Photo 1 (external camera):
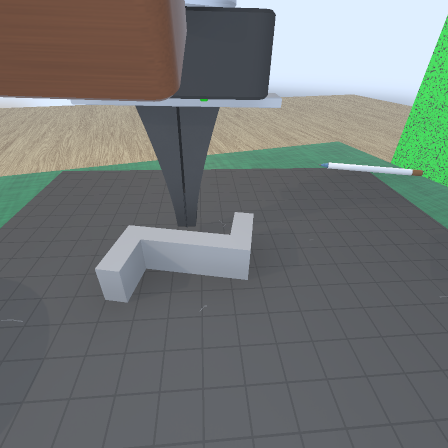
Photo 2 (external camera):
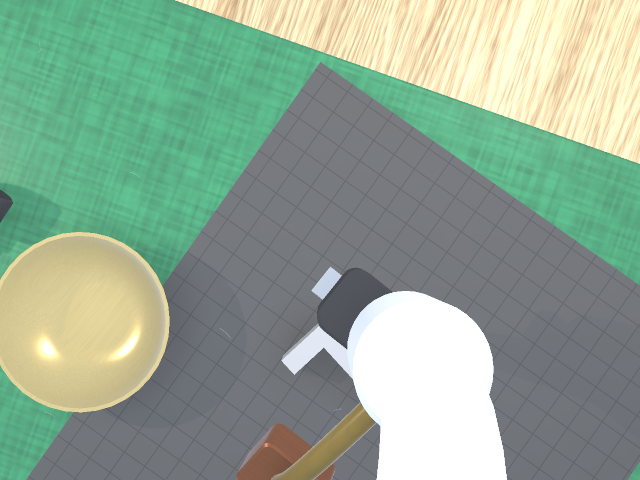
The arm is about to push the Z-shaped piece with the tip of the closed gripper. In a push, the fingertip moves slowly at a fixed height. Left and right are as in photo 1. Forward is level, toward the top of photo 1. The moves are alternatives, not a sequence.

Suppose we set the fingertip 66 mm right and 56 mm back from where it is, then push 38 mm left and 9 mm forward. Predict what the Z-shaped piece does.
It slides along with almost no turn.

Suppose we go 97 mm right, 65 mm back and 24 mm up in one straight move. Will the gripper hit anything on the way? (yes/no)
yes

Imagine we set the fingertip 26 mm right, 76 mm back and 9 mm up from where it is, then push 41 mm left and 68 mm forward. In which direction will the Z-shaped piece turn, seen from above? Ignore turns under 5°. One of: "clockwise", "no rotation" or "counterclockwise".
counterclockwise

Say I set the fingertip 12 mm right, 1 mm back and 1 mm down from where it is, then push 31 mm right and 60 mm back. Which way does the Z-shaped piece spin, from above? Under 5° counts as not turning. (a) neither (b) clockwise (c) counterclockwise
b

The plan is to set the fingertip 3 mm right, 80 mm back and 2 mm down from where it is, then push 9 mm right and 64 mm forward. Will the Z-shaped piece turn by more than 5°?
Yes.

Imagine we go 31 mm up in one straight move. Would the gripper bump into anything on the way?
No

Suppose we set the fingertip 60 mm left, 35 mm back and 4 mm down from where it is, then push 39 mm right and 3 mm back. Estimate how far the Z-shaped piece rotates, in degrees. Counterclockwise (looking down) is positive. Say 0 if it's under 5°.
0

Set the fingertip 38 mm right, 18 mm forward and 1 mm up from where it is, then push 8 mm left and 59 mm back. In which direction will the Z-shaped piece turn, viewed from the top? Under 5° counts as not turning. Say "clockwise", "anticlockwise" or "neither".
clockwise

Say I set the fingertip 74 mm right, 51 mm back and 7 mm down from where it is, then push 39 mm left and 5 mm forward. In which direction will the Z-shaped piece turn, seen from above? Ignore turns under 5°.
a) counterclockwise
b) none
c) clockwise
b

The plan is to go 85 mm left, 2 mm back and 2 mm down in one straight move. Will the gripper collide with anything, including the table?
No.
